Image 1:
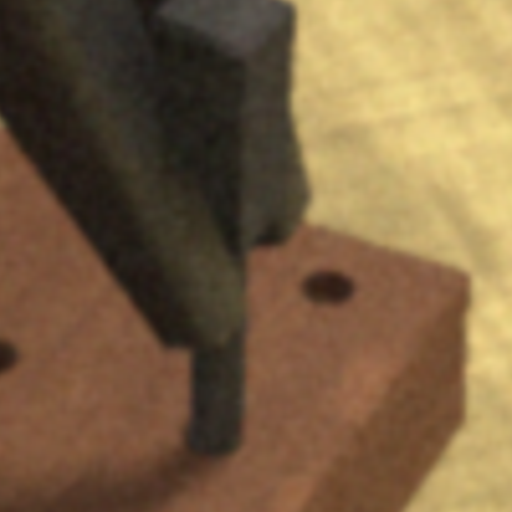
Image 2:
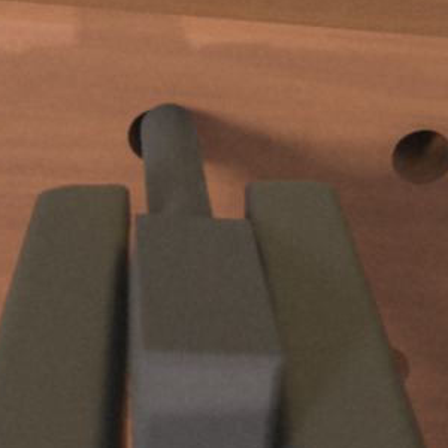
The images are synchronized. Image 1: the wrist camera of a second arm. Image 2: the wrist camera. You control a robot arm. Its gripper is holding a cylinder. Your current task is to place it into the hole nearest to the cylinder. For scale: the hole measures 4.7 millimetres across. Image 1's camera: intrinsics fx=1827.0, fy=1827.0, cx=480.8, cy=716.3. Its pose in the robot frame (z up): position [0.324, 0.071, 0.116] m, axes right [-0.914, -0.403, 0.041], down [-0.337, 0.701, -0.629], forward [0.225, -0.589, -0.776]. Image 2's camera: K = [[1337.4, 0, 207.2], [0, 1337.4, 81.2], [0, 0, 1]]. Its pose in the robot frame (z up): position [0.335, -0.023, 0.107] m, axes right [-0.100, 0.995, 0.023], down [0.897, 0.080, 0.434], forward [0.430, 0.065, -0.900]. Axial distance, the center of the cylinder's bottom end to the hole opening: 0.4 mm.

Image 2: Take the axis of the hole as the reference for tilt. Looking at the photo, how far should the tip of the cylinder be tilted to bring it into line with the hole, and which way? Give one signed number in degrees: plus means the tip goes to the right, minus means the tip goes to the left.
3°
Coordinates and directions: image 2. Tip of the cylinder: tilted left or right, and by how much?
Left by 3°
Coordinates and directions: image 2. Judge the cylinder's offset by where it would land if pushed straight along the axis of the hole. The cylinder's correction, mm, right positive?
-1 mm
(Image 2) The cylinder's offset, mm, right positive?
1 mm
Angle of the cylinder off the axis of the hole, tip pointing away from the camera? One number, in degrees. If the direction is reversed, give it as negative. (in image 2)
6
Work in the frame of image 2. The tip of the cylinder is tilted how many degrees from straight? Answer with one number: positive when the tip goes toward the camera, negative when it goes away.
-6°
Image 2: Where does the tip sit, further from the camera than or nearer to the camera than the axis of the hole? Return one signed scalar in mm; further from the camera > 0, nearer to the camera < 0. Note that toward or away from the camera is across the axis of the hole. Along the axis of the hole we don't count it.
-1
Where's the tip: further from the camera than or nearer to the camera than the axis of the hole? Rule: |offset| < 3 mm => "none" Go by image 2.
none
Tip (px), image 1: [216, 437]
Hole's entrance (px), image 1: [210, 433]
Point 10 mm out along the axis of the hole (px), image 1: [200, 331]
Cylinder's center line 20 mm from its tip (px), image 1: [219, 238]
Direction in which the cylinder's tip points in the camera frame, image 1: [-0.13, 0.56, 0.82]
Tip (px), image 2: [168, 129]
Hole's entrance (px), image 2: [159, 136]
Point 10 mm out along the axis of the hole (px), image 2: [157, 205]
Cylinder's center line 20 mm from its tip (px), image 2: [184, 249]
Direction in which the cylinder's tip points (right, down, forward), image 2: [-0.08, -0.33, 0.94]
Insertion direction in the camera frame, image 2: [-0.02, -0.43, 0.90]
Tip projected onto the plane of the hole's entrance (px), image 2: [168, 126]
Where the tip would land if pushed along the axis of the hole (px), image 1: [217, 441]
